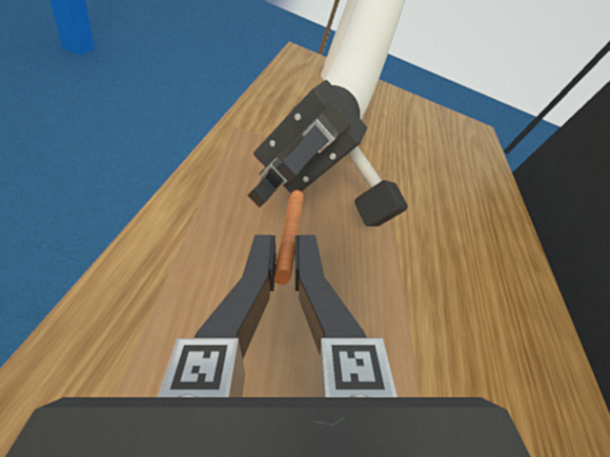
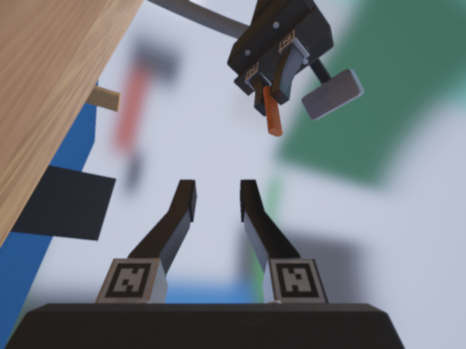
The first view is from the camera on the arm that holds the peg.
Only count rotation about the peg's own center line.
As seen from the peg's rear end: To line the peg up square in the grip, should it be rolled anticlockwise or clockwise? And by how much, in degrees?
17 degrees anticlockwise
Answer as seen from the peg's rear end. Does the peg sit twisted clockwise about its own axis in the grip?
yes
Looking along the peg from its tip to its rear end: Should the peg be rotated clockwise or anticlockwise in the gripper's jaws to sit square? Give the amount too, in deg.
17 degrees clockwise
